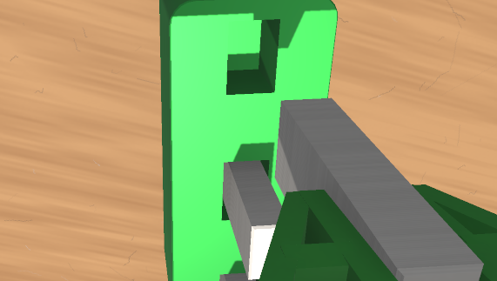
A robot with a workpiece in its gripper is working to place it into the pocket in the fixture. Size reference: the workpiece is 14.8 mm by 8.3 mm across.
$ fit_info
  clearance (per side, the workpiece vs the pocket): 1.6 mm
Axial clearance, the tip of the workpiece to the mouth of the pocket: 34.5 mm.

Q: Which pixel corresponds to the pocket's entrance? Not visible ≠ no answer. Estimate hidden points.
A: (252, 58)

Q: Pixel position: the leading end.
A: (301, 137)

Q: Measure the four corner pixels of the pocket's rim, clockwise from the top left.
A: (228, 21), (280, 19), (274, 92), (226, 95)

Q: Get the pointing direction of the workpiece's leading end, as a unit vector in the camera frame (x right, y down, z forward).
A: [-0.04, -0.39, 0.92]

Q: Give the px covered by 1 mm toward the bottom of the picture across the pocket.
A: 4.1

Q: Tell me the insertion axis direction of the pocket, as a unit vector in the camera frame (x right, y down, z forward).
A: [-0.05, -0.39, 0.92]

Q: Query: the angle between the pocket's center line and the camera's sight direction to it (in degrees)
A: 25.0 deg

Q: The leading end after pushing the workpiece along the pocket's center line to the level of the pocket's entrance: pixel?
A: (251, 64)

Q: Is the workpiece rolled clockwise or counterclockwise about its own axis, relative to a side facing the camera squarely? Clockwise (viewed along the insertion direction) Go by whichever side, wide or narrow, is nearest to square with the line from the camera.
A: Clockwise

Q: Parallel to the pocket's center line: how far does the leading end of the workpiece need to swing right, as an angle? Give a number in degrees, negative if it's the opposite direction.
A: -0.1

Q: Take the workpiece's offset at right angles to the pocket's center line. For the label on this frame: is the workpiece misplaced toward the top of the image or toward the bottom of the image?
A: Bottom
